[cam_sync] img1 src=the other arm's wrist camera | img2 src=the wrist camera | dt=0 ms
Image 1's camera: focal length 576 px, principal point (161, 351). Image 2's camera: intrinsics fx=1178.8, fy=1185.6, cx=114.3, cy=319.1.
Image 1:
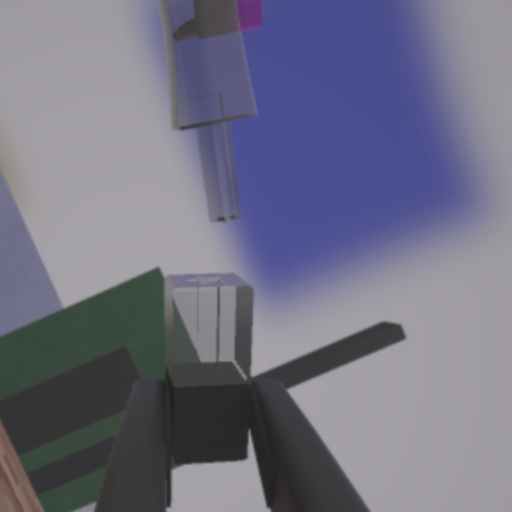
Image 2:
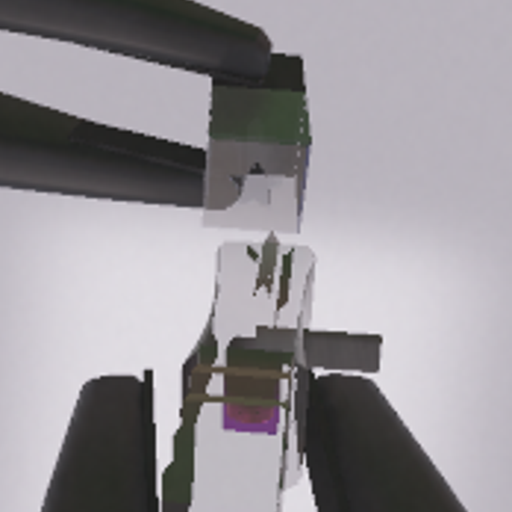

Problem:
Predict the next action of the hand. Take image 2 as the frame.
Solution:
Tilt the held part's tail end 4 degrees right and 11 degrees away from the camera, pivoting on its leading end. Roll it 3 degrees clockwise, as seen from its tail end. Move the held part 1.3 mm left and 2.9 mm towards the camera. Then guide it straight in.
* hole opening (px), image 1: (206, 279)
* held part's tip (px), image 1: (226, 218)
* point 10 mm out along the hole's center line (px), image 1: (207, 199)
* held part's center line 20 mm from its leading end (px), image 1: (202, 43)
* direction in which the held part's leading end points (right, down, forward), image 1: [0.18, 0.90, 0.40]
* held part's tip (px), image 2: (271, 251)
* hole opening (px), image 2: (255, 187)
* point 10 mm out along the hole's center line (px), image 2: (255, 237)
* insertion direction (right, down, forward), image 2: [0.09, -0.53, 0.84]
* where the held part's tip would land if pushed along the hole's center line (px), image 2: (269, 213)
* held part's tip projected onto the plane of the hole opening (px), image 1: (225, 276)
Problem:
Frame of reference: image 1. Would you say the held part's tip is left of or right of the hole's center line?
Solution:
right
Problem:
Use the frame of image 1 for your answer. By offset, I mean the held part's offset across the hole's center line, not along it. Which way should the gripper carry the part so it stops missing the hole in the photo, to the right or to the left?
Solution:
It should carry it to the left.
